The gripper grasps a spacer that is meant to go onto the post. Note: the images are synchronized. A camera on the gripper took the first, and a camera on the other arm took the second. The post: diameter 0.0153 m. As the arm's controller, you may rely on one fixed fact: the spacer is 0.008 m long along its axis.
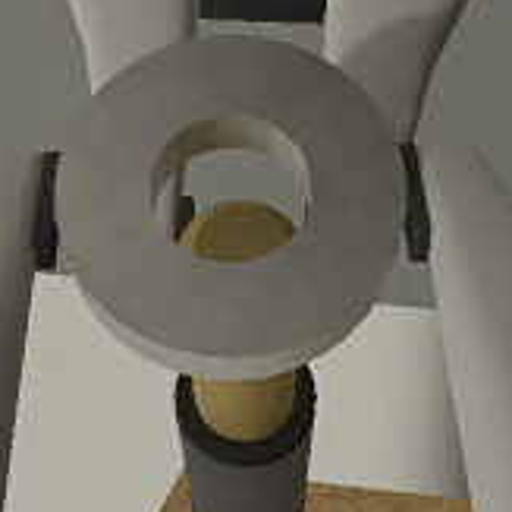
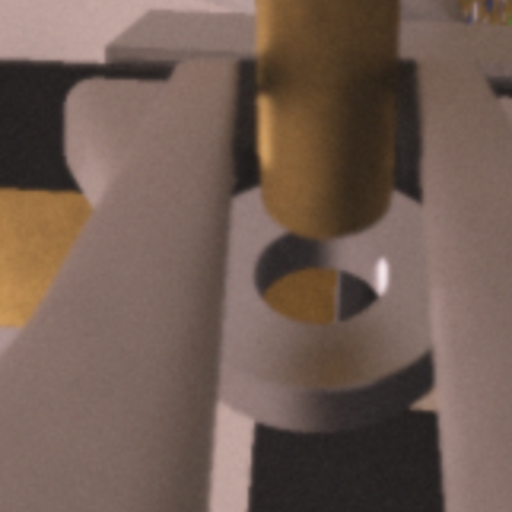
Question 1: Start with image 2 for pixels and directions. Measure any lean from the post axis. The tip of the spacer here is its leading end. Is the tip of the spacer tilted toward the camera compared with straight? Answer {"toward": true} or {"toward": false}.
{"toward": true}

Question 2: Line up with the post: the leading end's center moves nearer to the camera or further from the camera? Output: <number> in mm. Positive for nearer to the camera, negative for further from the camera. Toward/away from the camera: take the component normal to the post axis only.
1.8

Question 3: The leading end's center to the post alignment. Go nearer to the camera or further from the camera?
nearer
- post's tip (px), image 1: (240, 250)
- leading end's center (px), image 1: (231, 217)
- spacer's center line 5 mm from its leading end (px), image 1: (230, 198)
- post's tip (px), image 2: (326, 207)
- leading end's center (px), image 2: (320, 272)
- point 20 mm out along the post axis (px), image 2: (325, 325)
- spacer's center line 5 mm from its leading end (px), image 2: (320, 300)
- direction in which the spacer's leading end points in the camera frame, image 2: [0.00, -0.78, -0.63]
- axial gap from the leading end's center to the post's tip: 12.5 mm
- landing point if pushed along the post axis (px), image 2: (320, 197)
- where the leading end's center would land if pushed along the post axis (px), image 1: (233, 264)

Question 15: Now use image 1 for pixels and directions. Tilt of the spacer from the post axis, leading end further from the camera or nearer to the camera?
further

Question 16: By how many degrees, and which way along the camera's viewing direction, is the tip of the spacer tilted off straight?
2.6° away from the camera

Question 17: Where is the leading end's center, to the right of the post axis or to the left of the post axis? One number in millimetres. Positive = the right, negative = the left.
-0.9

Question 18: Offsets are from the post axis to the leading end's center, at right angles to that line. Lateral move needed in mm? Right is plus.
0.9 mm

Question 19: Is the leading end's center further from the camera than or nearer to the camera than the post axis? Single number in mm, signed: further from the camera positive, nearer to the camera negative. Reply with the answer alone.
-1.7
